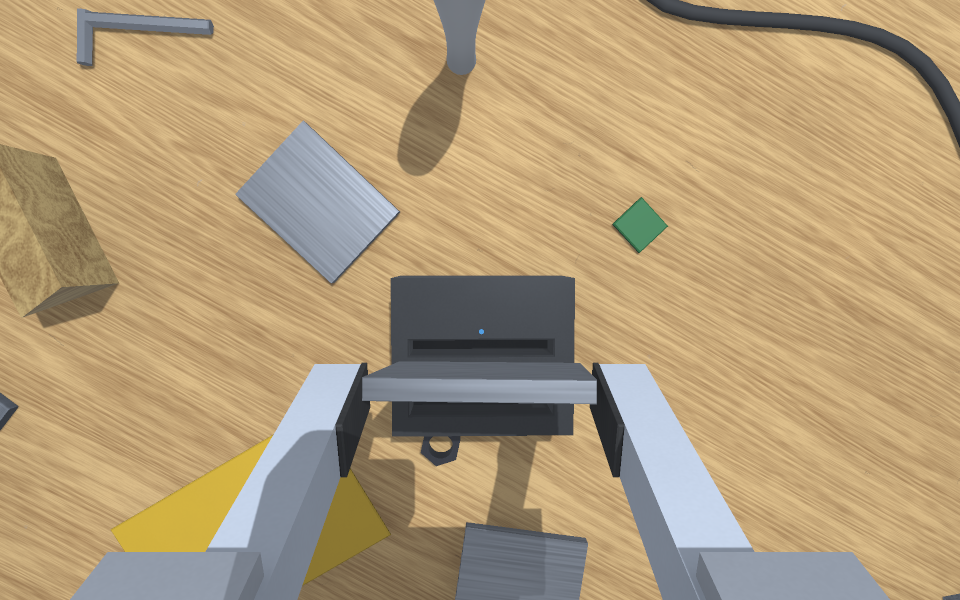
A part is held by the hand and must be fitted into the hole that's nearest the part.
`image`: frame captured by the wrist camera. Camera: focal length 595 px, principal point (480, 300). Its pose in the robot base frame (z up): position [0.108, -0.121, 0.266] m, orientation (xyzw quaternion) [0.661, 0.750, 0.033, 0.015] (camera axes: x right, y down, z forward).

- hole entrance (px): (481, 348)
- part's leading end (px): (488, 371)
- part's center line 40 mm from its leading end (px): (478, 388)
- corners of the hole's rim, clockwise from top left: (408, 340), (553, 340), (553, 355), (409, 355)
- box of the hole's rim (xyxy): [408, 340, 553, 355]
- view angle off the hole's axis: 9 degrees
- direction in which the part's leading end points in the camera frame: [0.08, 0.01, 1.00]
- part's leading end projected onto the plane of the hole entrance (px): (484, 348)
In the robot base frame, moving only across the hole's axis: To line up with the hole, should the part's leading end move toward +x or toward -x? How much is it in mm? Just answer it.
+x, 0.1 mm
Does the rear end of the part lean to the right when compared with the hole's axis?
no
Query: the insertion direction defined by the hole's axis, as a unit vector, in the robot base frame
[0.00, 0.00, -1.00]
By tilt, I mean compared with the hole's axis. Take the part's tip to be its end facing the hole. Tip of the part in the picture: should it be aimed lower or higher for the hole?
higher
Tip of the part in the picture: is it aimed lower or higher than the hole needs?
lower
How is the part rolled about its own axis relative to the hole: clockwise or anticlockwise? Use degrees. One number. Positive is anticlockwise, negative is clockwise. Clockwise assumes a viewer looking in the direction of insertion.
0
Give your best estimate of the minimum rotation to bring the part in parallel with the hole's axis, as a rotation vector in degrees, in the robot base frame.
[-6, 4, 0]
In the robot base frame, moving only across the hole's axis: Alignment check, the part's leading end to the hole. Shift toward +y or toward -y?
-y
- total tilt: 7 degrees
